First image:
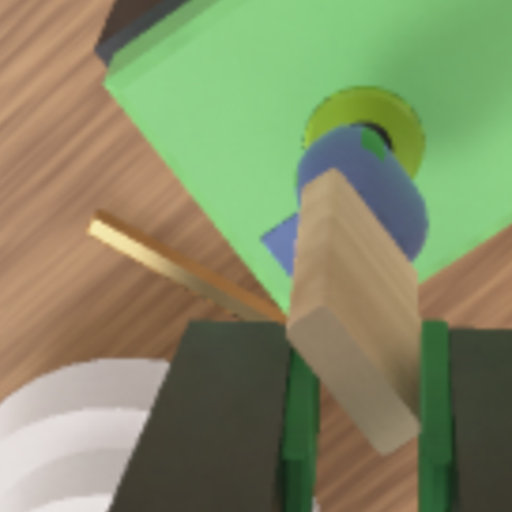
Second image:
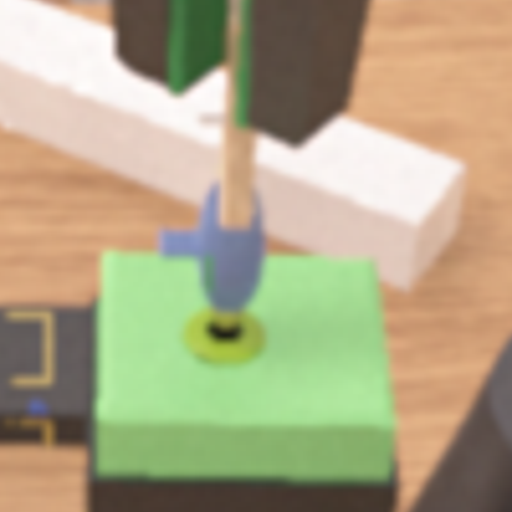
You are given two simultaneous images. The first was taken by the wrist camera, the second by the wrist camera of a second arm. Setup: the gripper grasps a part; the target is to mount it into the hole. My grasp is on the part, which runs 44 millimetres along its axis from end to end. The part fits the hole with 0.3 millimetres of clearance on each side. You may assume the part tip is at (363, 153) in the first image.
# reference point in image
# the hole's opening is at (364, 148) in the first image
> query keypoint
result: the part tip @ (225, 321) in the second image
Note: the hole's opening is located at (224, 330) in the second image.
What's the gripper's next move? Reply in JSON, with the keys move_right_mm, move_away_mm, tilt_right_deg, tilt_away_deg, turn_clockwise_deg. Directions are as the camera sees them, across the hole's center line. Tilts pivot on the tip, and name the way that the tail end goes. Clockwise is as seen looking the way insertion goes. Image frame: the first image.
{"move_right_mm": 0.0, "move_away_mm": 0.0, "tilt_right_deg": 0, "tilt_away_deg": 0, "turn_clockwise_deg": 0}

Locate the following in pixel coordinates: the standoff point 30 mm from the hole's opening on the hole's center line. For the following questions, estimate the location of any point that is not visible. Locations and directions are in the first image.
(358, 289)

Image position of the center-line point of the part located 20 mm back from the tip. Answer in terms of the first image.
(360, 243)

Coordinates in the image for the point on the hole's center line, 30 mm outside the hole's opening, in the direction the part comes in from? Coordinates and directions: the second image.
(240, 117)

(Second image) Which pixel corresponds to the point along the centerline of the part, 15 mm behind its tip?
(233, 219)

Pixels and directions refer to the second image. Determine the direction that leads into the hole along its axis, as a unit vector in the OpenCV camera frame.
[-0.06, 0.81, 0.58]

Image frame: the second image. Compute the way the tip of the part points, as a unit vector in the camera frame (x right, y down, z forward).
[-0.06, 0.81, 0.58]

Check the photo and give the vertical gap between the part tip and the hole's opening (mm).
1.3

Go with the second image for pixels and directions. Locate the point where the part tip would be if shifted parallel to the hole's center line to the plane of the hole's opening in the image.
(224, 330)

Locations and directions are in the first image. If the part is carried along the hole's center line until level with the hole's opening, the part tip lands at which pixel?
(364, 148)
